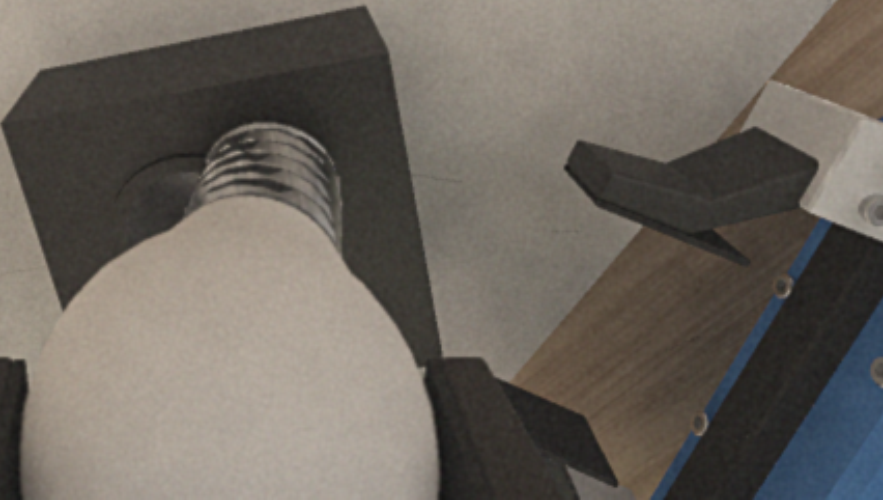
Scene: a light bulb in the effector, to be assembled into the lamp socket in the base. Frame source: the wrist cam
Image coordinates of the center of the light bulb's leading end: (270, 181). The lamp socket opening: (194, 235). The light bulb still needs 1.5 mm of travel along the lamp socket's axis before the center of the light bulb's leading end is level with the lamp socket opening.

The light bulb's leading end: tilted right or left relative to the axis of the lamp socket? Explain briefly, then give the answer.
Leading end at (270, 181)
50 mm back along its center line: (231, 399)
If it were straight, that would be at (279, 398)
The difference has a component of 47.8 px left
At about 8.43 px/mm, that's 47.8 / 8.43 = 5.7 mm
Its rear end leans asin(5.7 / 50) = 7° that way, so its leading end points right
So: right

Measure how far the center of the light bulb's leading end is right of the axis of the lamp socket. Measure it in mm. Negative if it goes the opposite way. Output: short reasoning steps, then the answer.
Leading end at (270, 181), lamp socket at (194, 235)
Gap along the axis ≈ 1.5 mm
Pushed straight in, it lands at (270, 176)
Its miss has a component of 72.4 px right
Scale that way ≈ 5.3 px/mm
Offset = 72.4 / 5.3 = 13.7 mm
So: 13.7

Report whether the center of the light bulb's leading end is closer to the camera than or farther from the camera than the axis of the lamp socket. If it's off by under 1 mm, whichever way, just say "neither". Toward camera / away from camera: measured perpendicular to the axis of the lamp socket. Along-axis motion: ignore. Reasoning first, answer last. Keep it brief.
Leading end at (270, 181), lamp socket at (194, 235)
Gap along the axis ≈ 1.5 mm
Pushed straight in, it lands at (270, 176)
Its miss has a component of 63.9 px closer to the camera
Scale that way ≈ 4.64 px/mm
Offset = 63.9 / 4.64 = 13.8 mm
So: closer

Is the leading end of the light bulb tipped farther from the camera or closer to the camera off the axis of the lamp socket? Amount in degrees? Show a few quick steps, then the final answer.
If it were straight, the light bulb would be seen about 30° from end-on
It's seen about 31° from end-on
Its rear end leans 31 - 30 = 1° farther from the camera, so its leading end points closer to the camera
So: 1 deg closer

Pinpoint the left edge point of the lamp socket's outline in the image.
(125, 230)

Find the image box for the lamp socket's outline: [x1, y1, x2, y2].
[125, 172, 265, 294]

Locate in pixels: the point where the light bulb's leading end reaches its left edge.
(207, 172)

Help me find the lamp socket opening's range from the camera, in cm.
14.8 cm

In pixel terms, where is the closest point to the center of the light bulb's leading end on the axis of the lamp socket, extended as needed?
(194, 240)
